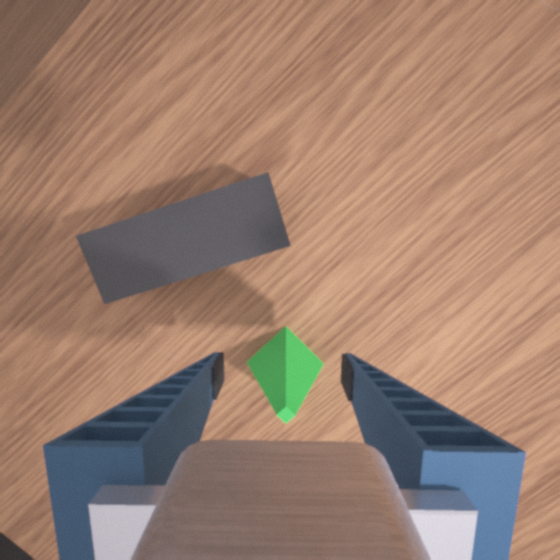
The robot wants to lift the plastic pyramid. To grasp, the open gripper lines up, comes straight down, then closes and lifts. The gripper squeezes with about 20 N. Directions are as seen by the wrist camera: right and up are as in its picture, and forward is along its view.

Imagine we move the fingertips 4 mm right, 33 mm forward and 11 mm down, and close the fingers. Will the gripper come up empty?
Yes.

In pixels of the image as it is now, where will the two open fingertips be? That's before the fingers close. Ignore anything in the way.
(241, 367) and (336, 368)

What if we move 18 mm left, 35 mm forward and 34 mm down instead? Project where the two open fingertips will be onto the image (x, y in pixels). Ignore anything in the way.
(208, 400) and (302, 401)

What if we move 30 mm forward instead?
(233, 351) and (330, 352)

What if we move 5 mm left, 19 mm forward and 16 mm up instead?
(223, 330) and (326, 331)

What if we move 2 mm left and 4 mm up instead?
(221, 359) and (337, 360)
